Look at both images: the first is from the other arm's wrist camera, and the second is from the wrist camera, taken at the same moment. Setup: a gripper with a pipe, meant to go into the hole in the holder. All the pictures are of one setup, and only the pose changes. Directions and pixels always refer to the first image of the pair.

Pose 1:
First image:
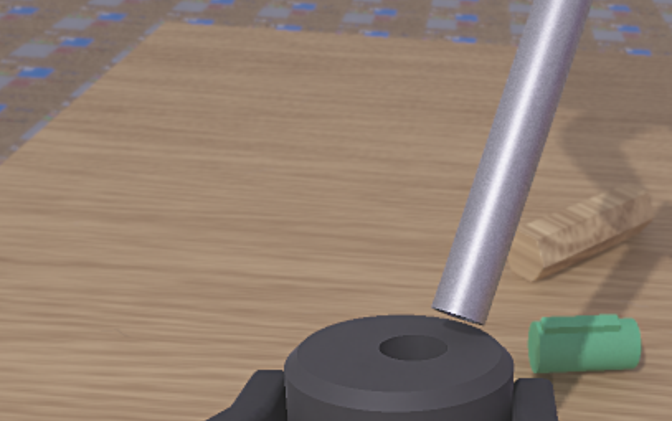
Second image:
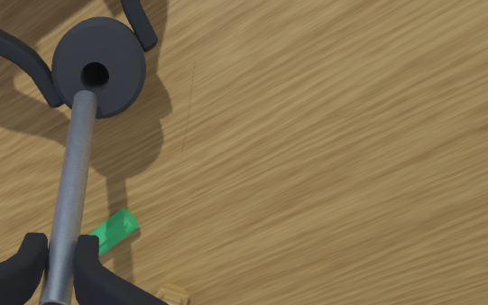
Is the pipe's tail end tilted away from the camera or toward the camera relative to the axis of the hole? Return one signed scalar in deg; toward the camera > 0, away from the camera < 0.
-23
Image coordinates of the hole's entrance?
(413, 347)
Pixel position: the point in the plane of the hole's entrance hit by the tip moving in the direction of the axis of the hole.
(457, 337)

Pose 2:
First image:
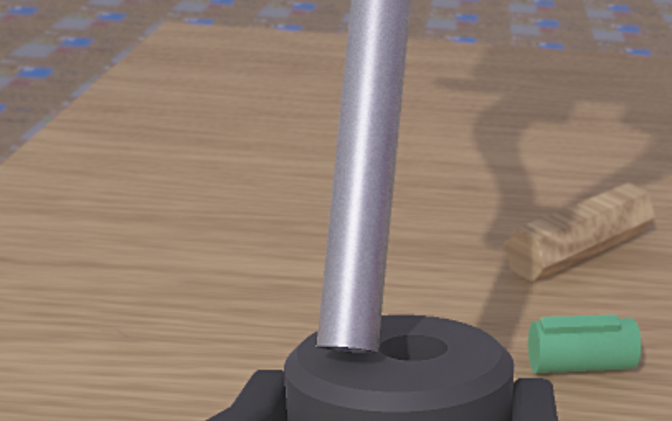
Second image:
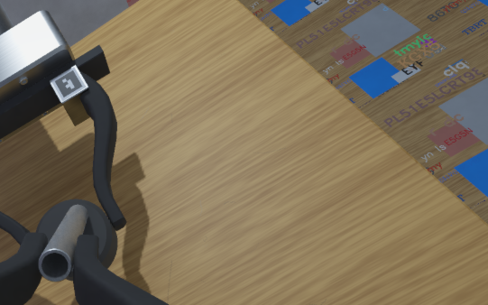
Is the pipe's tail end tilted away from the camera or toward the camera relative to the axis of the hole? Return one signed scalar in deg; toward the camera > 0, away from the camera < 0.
-27
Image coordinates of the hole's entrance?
(413, 347)
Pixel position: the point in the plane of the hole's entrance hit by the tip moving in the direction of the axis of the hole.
(347, 363)
